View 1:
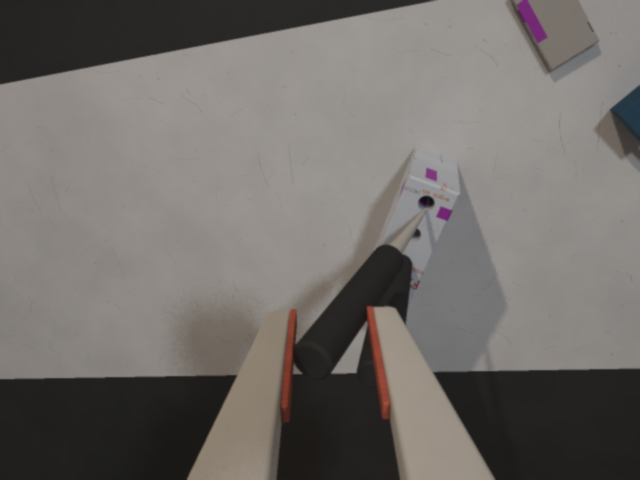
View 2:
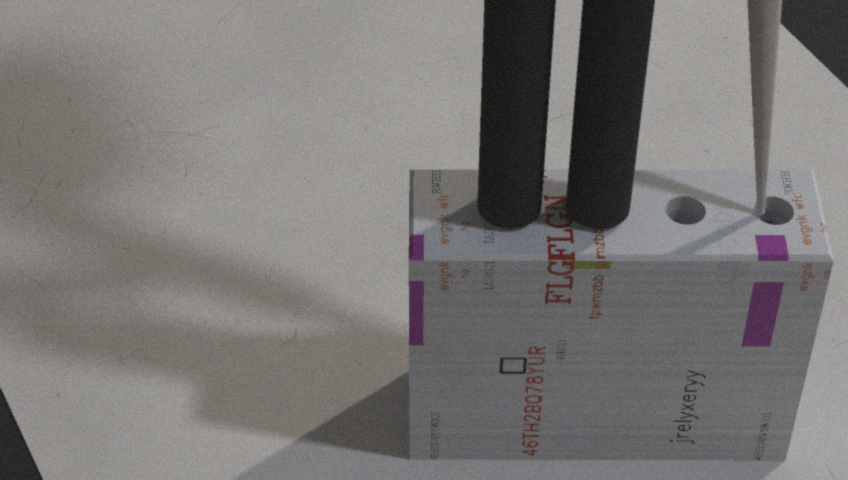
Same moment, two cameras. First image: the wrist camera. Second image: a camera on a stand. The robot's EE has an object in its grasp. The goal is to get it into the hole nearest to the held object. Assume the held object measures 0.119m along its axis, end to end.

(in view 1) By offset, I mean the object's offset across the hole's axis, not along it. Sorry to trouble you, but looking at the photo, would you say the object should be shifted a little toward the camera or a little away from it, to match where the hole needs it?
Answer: toward
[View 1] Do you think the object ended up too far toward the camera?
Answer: No
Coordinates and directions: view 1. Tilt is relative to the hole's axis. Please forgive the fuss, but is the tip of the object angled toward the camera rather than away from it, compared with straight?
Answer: Yes
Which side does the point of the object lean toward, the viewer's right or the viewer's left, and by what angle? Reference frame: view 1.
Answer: The viewer's right, 12.5°
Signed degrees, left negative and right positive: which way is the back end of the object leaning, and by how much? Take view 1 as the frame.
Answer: -12.5°
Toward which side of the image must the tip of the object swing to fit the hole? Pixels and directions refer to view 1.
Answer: Left
